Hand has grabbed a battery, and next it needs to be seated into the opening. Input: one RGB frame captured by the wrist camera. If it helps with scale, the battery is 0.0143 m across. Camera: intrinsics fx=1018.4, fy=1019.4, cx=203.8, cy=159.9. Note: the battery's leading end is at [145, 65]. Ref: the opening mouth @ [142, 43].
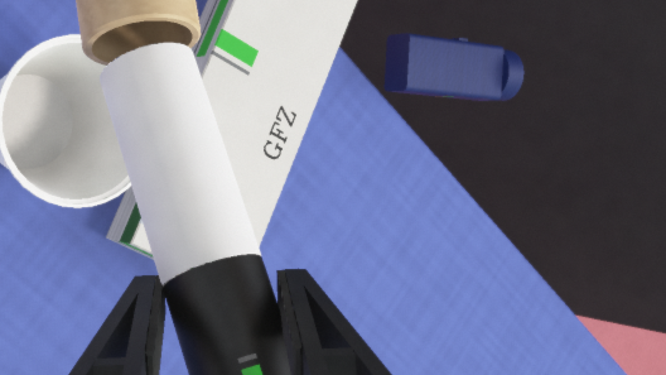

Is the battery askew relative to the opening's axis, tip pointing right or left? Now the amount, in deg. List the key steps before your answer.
Tip at [145, 65]
30 mm back along its center line: [206, 255]
If it were straight, that would be at [176, 263]
The difference has a component of 31.0 px right
At about 7.24 px/mm, that's 31.0 / 7.24 = 4.3 mm
Its rear end leans asin(4.3 / 30) = 8° that way, so its tip points left
=> left, 8°

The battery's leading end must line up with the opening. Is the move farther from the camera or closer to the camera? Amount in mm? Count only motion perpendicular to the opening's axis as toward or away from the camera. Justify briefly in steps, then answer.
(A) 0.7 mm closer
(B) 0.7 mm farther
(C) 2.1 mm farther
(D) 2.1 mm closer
Tip at [145, 65], opening at [142, 43]
Gap along the axis ≈ 2.6 mm
Pushed straight in, it lands at [143, 49]
Its miss has a component of 5.8 px farther from the camera
Scale that way ≈ 2.82 px/mm
Offset = 5.8 / 2.82 = 2.1 mm
=> D
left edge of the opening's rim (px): [92, 51]
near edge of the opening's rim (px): [138, 21]
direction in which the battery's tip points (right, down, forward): [-0.30, -0.90, 0.31]
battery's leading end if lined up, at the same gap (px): [144, 59]
